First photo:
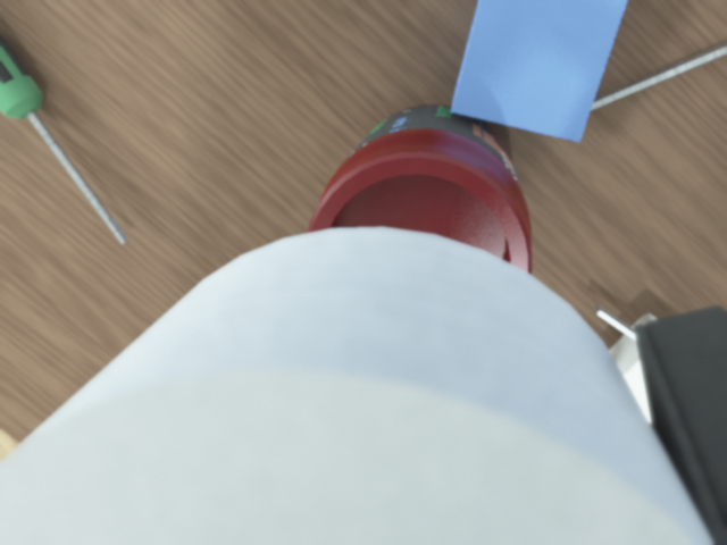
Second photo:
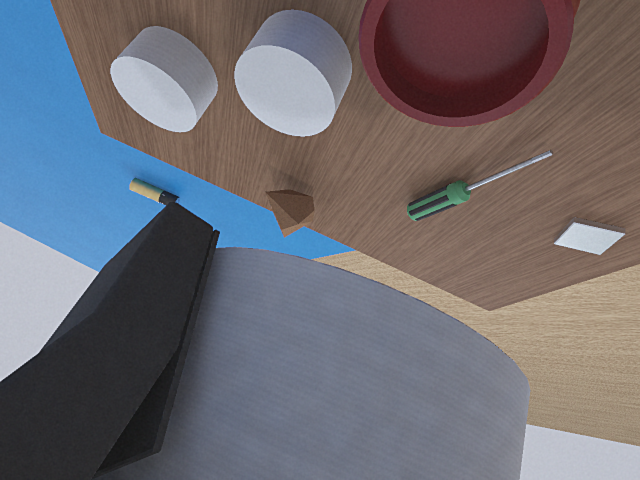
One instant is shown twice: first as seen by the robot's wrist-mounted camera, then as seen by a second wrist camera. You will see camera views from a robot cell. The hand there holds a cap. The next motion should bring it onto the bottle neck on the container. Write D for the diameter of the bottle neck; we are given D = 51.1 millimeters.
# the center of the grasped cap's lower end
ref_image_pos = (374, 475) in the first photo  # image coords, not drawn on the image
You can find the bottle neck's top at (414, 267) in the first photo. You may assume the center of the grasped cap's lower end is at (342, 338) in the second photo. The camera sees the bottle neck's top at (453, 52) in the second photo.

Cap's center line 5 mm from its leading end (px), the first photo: (368, 506)
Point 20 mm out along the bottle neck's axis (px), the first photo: (407, 302)
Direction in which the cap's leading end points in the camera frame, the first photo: [0.14, -0.31, 0.94]
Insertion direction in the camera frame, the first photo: [0.15, -0.34, 0.93]
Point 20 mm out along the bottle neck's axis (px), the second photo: (438, 104)
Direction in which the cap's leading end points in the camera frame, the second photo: [0.37, -0.82, 0.44]
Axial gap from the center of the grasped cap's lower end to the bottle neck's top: 78.6 mm
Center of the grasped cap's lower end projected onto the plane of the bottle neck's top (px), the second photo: (434, 52)
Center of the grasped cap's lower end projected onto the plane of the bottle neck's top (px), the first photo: (420, 247)
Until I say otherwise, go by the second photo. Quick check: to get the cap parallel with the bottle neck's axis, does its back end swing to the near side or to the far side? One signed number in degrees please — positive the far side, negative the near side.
0
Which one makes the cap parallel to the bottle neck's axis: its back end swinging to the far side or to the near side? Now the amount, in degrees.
0°
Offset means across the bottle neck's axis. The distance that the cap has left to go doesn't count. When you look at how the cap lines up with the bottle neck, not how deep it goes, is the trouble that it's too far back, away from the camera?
Yes
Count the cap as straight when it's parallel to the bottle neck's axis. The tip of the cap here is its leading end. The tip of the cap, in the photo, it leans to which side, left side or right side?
right
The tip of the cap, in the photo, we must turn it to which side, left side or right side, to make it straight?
left
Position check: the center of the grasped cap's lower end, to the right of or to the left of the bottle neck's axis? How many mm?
4.8 mm left
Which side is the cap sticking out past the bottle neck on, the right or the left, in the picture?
left
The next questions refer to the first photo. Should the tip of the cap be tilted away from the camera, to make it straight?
No
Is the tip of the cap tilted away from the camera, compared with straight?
Yes
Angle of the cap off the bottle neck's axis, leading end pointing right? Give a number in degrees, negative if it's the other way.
0
